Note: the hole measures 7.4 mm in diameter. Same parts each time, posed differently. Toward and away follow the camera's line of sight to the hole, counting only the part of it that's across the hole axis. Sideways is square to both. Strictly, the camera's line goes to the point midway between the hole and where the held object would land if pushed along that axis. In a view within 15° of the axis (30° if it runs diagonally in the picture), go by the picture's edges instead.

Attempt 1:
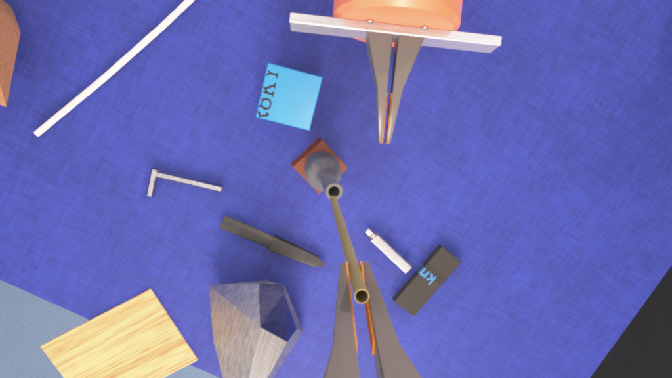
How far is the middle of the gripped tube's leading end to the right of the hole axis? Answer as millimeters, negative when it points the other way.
-2.6
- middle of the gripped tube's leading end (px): (333,198)
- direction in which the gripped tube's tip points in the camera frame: [-0.06, -0.15, 0.99]

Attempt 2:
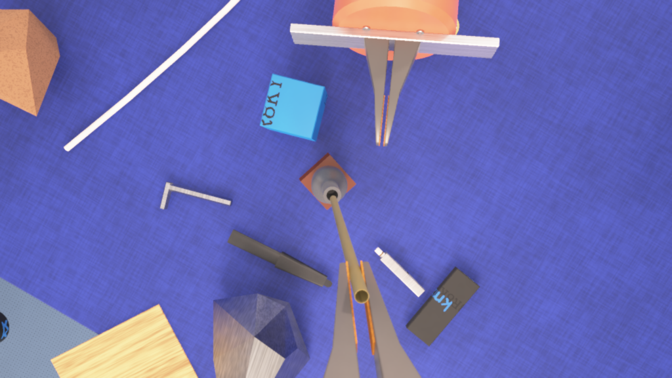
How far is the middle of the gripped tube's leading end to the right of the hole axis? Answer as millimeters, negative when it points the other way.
0.0
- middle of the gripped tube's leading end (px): (333,198)
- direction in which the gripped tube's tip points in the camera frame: [-0.06, -0.15, 0.99]

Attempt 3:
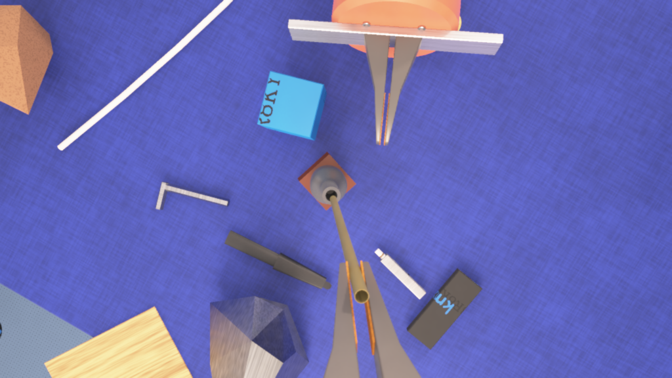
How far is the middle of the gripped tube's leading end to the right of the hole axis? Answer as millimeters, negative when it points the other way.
0.9
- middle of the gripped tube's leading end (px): (333,198)
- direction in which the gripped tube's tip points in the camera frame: [-0.06, -0.15, 0.99]
